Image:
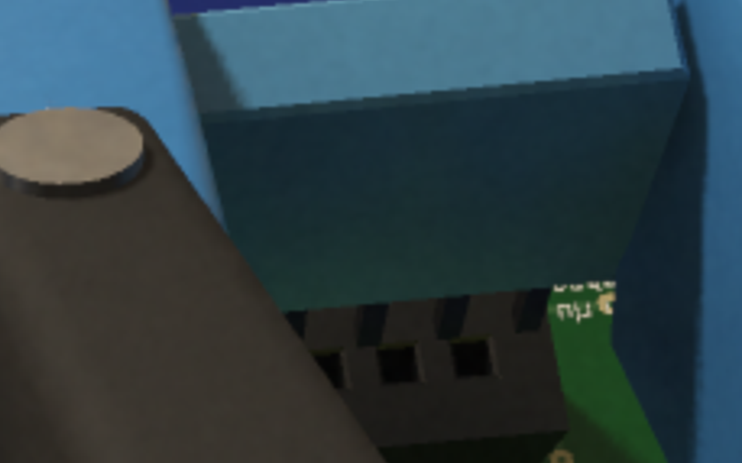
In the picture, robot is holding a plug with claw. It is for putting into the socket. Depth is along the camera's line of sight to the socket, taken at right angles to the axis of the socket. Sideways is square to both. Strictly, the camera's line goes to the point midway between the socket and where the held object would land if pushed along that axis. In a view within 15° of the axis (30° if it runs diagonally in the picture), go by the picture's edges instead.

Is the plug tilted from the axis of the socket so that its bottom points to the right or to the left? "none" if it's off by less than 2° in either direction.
Right

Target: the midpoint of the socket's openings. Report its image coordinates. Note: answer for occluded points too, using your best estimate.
(326, 370)

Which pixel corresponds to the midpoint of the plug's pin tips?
(367, 335)

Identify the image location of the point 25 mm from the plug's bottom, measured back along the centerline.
(415, 74)

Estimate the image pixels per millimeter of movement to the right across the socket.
21.8

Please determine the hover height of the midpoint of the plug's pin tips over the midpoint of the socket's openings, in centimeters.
0.64 cm

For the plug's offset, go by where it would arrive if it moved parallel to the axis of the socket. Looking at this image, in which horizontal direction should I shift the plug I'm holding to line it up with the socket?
To the left.

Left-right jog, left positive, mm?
0.9 mm

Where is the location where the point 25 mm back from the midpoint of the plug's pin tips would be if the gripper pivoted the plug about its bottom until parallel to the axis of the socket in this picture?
(486, 124)

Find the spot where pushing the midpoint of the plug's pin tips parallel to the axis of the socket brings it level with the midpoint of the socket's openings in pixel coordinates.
(343, 378)

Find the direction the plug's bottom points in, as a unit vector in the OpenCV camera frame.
[0.05, 0.45, 0.89]

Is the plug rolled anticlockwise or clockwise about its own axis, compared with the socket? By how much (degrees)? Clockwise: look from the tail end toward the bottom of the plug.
Clockwise, 1°

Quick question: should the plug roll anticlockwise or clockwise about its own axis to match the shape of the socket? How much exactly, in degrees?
Anticlockwise, 1°

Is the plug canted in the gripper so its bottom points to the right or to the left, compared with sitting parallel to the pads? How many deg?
Right, 3°

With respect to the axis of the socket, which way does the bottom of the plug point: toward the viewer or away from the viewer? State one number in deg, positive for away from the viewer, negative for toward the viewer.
-1

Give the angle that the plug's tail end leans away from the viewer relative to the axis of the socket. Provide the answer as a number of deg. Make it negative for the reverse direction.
1
